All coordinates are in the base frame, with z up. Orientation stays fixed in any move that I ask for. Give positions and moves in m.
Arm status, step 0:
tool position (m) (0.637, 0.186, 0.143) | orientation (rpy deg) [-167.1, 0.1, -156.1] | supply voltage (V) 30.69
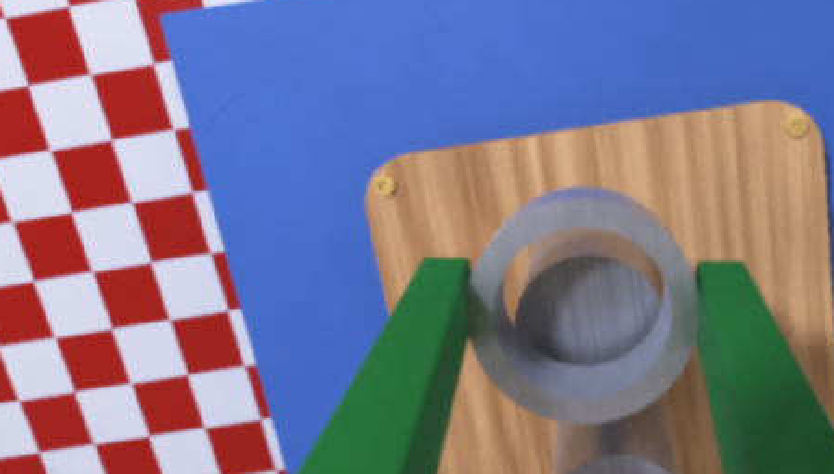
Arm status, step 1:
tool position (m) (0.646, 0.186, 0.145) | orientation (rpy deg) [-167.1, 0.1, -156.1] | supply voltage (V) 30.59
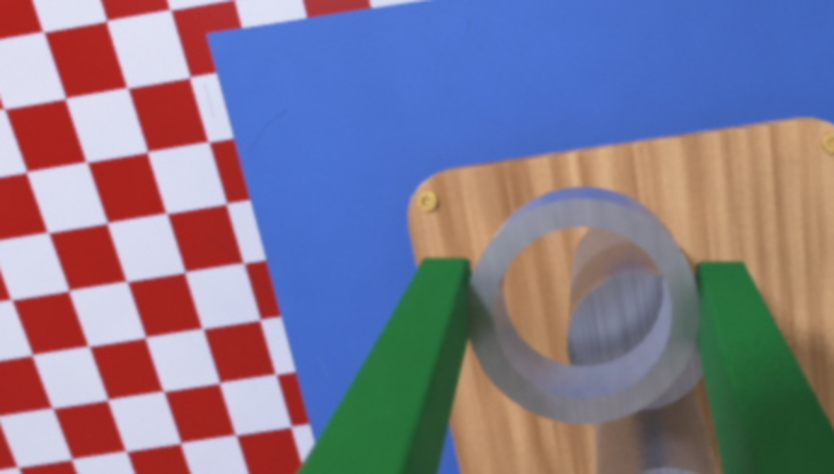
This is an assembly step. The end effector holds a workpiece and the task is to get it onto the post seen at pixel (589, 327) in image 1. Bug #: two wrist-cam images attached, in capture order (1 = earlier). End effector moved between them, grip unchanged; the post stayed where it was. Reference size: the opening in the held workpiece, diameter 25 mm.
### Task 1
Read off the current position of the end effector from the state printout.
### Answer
(0.646, 0.186, 0.145)
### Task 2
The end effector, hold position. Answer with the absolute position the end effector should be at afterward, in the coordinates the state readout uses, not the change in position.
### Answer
(0.646, 0.186, 0.145)
